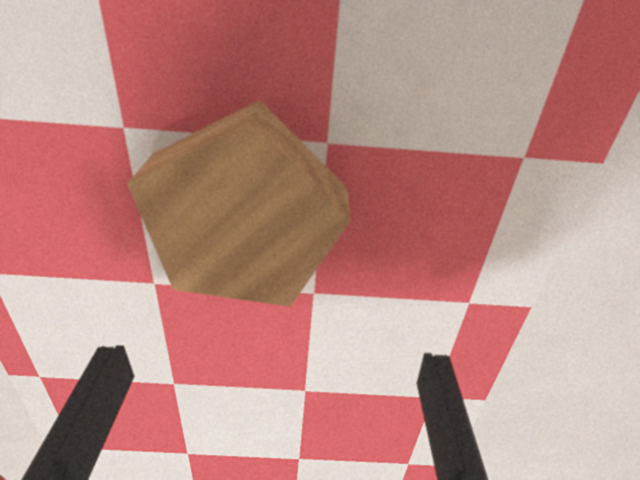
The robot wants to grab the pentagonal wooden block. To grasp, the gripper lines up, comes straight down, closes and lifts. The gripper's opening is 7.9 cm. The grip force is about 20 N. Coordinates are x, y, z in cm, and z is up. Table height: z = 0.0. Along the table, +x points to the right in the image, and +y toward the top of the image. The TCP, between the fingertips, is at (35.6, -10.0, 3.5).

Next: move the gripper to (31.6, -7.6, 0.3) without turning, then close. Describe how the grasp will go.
A finger hits the pentagonal wooden block on the way in.

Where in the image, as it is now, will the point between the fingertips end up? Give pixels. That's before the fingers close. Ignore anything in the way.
(150, 226)

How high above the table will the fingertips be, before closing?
0.3 cm

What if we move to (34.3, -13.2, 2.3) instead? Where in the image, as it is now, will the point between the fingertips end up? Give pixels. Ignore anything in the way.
(246, 397)

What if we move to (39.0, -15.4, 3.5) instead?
(385, 466)

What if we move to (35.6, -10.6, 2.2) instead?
(280, 341)
